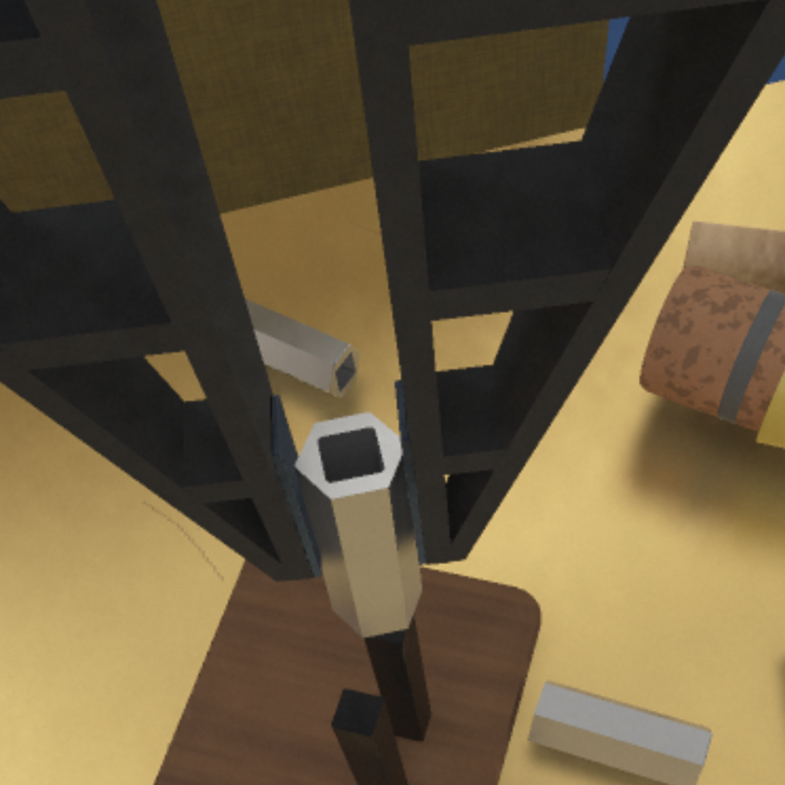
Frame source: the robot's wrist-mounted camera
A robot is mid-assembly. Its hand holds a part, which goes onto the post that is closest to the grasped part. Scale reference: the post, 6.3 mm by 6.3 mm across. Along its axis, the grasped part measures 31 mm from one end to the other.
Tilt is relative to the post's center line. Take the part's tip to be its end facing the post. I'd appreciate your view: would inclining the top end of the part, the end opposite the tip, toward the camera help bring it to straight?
Yes
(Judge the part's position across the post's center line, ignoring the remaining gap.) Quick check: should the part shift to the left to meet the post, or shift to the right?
It should shift to the right.
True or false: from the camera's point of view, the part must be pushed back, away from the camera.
True
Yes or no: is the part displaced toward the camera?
Yes
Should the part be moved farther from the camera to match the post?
Yes
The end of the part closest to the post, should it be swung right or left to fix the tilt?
It should be swung right.
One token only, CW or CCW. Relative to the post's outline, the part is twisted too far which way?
CCW
